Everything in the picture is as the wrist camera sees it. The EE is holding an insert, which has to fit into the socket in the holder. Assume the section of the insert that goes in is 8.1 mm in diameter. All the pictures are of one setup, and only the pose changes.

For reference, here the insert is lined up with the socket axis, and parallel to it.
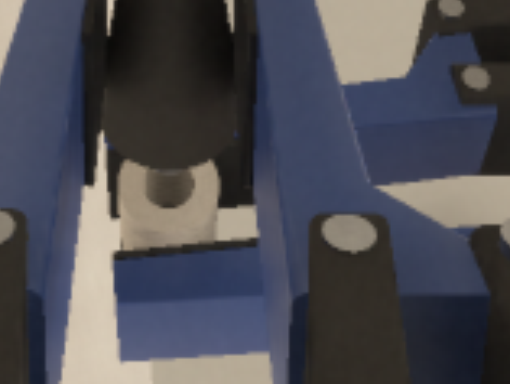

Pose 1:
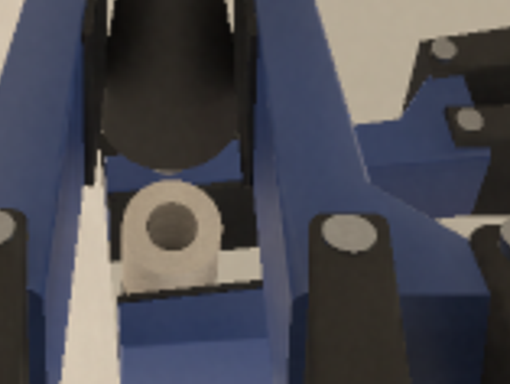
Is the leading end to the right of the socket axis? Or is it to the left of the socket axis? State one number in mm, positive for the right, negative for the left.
-1.1
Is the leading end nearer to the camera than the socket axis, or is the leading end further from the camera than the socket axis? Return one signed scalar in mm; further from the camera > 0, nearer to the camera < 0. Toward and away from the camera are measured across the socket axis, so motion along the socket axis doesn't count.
2.6
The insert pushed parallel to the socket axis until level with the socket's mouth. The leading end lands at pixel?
x=165, y=210
